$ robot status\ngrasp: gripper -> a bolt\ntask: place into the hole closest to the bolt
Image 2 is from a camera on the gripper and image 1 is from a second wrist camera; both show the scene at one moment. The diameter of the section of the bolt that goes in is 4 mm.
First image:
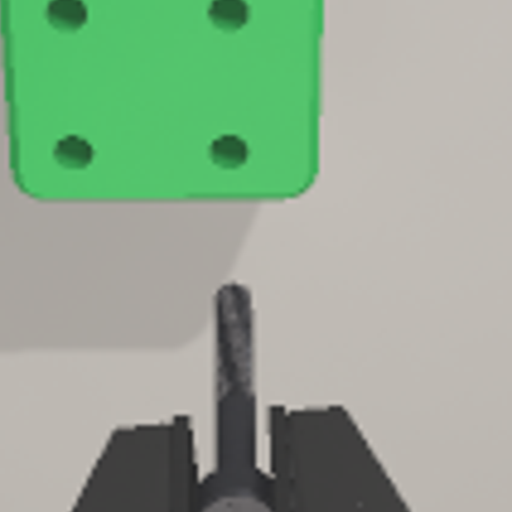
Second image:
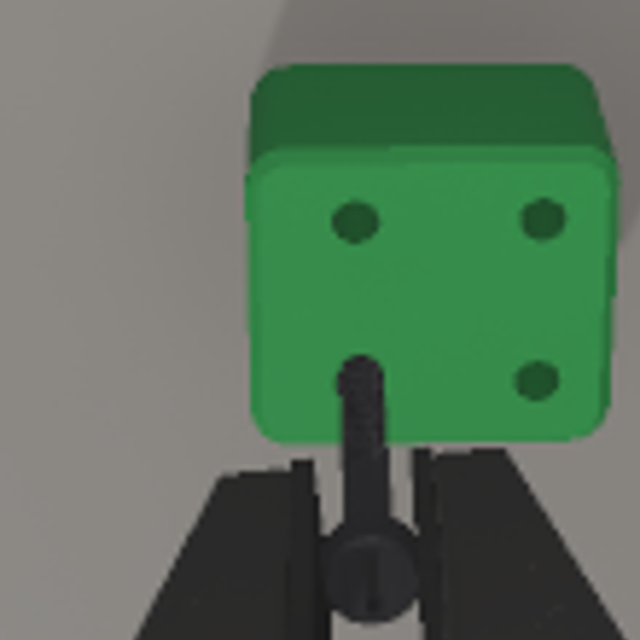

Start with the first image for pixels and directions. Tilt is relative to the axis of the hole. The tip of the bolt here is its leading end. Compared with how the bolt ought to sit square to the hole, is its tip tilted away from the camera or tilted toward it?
Toward it

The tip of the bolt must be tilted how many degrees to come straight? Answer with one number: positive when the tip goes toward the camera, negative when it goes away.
-3°
